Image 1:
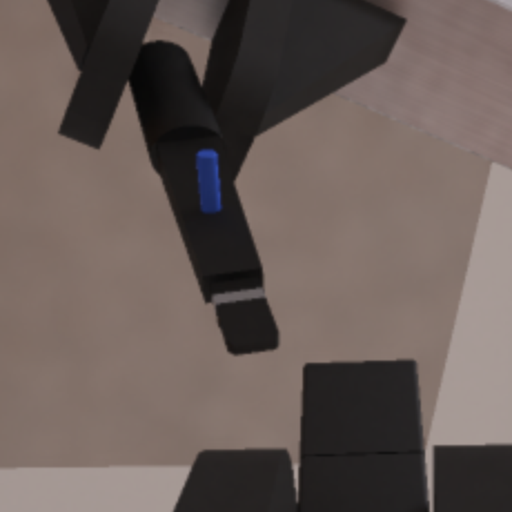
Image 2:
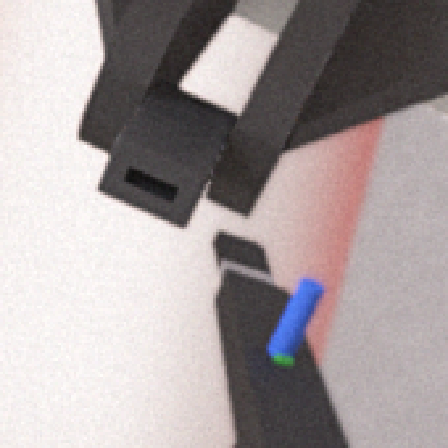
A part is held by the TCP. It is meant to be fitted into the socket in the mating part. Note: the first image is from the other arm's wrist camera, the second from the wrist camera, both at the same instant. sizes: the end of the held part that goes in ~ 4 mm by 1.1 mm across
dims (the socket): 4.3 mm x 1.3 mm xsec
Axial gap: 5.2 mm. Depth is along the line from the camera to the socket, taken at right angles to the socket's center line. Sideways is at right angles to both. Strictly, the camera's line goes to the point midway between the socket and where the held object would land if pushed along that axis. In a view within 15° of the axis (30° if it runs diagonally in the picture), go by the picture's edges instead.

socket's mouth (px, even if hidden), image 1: [361, 388]
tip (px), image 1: [255, 347]
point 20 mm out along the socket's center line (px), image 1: [358, 253]
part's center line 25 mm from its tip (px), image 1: [207, 208]
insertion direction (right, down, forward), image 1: [0.04, 0.50, -0.87]
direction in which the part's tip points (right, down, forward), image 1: [0.26, 0.46, -0.85]
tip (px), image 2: [236, 239]
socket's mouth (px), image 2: [151, 185]
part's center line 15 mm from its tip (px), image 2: [259, 325]
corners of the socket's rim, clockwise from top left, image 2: [129, 166], [179, 188], [172, 203], [123, 181]
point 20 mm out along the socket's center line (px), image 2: [105, 261]
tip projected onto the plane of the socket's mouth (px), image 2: [243, 221]
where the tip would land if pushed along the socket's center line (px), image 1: [251, 387]

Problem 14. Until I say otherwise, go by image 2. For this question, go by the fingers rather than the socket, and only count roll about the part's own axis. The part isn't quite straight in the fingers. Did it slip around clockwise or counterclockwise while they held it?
It slipped around clockwise, 26.8 degrees.

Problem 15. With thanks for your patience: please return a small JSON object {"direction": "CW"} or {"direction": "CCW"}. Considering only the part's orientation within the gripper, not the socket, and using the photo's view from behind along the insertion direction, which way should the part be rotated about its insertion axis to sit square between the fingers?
{"direction": "CCW"}

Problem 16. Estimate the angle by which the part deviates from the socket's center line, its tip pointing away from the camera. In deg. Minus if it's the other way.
-0.8

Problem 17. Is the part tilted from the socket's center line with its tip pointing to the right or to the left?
left
